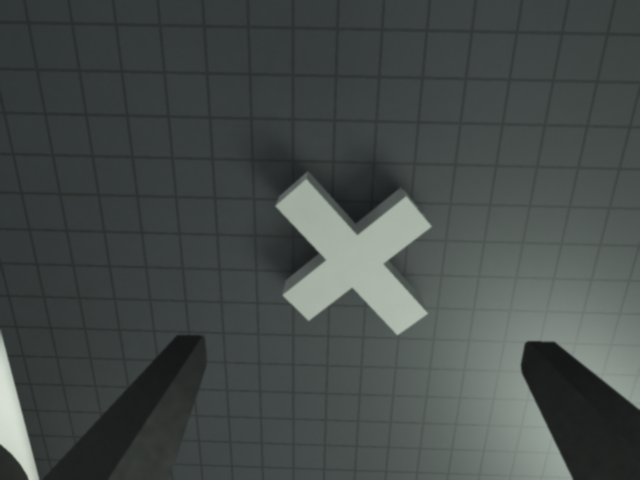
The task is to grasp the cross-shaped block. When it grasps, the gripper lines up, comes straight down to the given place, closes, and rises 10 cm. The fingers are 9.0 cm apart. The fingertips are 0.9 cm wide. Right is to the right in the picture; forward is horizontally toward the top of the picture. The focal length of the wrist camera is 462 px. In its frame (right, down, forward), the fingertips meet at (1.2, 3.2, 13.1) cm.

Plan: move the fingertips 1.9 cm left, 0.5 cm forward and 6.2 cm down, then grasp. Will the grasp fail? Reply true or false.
false

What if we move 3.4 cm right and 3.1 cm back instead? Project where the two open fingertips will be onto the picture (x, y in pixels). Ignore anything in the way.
(322, 435) and (618, 442)
